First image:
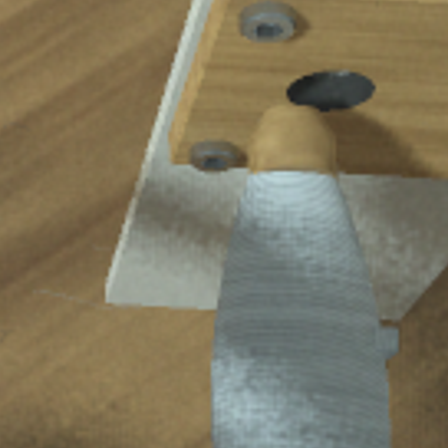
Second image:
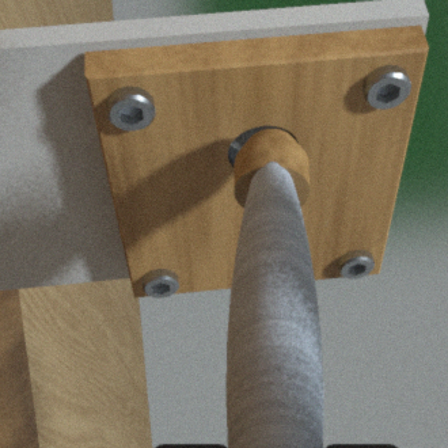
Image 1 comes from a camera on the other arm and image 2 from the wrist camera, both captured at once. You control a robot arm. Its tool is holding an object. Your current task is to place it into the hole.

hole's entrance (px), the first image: [330, 91]
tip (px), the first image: [291, 114]
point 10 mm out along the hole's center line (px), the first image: [334, 160]
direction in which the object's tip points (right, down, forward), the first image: [0.05, -0.94, 0.33]
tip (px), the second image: [271, 146]
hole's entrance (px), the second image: [263, 152]
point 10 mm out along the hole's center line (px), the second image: [271, 201]
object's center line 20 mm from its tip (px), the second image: [272, 255]
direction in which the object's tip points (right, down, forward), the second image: [0.00, -0.86, 0.51]
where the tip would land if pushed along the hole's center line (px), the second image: [267, 126]
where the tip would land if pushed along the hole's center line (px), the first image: [290, 86]
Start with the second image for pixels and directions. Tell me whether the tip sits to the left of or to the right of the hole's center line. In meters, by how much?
0.001 m right
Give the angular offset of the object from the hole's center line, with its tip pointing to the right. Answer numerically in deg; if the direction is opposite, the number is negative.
7
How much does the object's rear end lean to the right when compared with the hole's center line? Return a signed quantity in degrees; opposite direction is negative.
-7
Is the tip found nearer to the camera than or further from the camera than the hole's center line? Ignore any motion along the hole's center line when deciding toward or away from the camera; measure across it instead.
nearer
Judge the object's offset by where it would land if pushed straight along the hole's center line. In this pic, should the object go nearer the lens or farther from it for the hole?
Farther
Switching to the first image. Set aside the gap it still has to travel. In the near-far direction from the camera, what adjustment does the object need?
Move it farther from the camera.
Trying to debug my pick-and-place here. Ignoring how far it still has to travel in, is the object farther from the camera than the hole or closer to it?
Closer
